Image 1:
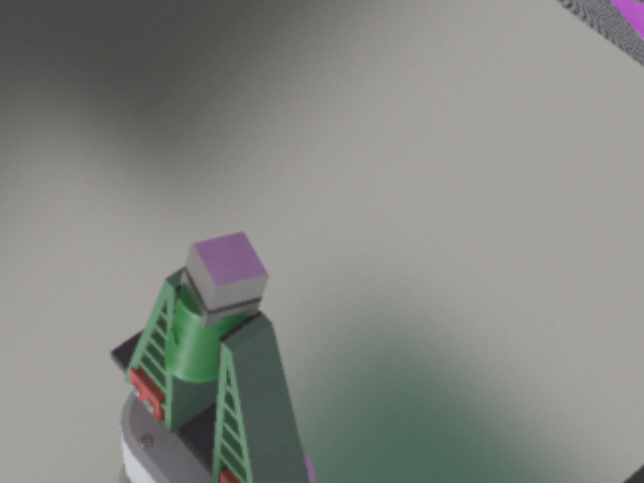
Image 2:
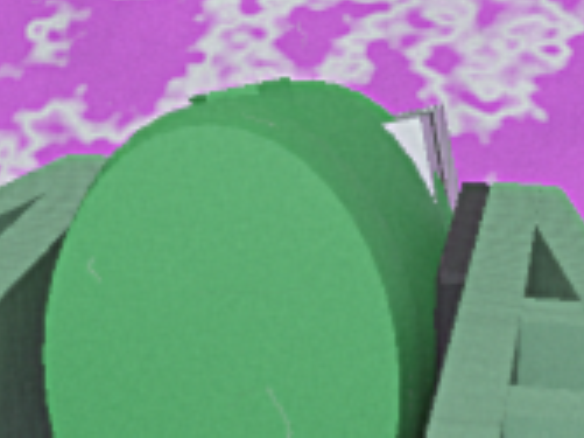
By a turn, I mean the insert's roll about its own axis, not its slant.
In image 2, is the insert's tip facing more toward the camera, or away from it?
Away
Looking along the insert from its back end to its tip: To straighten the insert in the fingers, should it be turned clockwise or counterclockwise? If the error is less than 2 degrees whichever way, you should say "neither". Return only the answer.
Clockwise
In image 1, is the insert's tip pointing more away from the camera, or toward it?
Toward
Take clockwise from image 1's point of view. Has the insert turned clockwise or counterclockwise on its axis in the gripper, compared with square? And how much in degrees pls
Clockwise, 14 degrees
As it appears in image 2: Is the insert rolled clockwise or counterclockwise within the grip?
Counterclockwise
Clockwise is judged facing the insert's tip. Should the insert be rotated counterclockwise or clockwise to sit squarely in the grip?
Counterclockwise
